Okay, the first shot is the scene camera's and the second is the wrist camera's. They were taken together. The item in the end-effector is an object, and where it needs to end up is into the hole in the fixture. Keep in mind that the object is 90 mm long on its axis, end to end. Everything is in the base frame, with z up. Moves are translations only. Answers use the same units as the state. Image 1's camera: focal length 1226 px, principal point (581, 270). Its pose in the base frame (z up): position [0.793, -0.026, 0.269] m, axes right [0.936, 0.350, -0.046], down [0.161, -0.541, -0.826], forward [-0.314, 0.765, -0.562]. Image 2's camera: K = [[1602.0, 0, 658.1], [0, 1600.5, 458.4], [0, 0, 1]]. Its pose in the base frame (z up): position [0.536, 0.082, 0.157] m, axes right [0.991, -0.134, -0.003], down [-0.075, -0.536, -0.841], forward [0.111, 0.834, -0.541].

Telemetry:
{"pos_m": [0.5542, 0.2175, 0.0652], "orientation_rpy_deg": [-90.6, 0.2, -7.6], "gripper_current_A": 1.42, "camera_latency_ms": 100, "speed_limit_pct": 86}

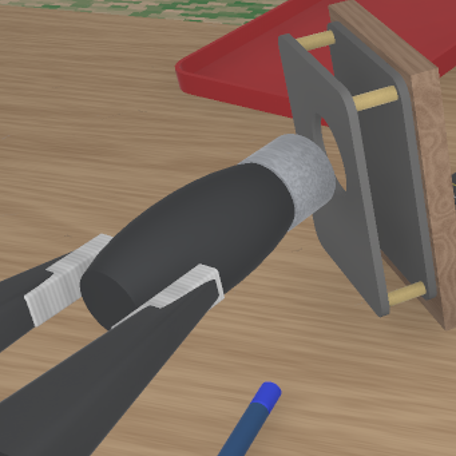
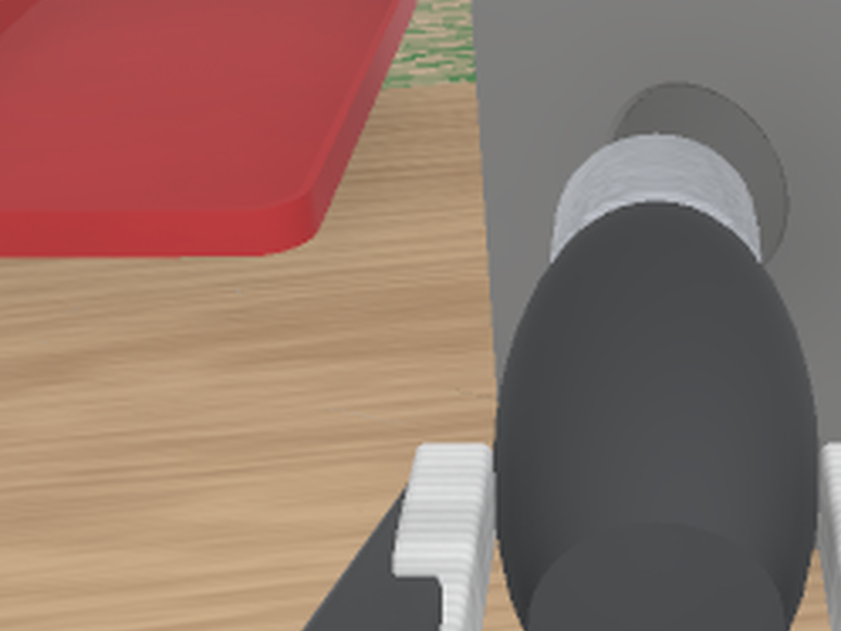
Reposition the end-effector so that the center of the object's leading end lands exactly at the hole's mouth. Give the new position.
[0.5603, 0.2243, 0.0677]
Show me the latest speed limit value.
86%
